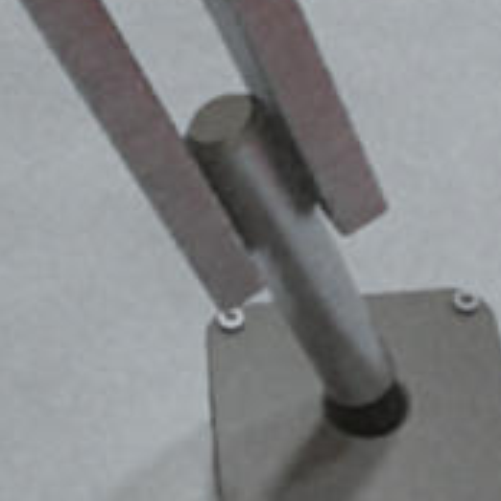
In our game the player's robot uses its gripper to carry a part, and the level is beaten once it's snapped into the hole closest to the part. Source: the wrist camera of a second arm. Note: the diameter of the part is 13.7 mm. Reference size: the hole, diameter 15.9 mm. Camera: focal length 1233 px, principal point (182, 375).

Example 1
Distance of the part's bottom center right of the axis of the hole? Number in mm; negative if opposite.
-0.9

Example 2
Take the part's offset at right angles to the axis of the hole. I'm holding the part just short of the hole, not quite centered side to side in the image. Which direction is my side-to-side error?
Leftward.

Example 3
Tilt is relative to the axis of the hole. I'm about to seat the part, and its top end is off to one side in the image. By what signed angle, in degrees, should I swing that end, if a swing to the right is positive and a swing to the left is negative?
21°

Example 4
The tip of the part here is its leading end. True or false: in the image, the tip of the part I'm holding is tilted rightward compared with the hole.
True

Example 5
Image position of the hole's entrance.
(365, 402)

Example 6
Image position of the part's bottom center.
(363, 381)

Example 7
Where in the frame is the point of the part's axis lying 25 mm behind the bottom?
(318, 299)

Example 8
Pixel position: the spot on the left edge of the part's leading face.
(337, 384)

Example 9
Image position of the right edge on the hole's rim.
(407, 406)

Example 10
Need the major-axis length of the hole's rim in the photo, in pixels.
83

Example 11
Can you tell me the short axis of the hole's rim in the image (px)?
65

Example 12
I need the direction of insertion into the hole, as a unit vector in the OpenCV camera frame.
[0.05, 0.62, 0.78]

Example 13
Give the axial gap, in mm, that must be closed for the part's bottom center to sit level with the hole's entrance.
6.9 mm

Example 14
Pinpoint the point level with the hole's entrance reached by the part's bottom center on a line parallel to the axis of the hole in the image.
(360, 403)

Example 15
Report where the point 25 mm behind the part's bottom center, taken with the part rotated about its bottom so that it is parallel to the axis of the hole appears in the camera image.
(372, 291)
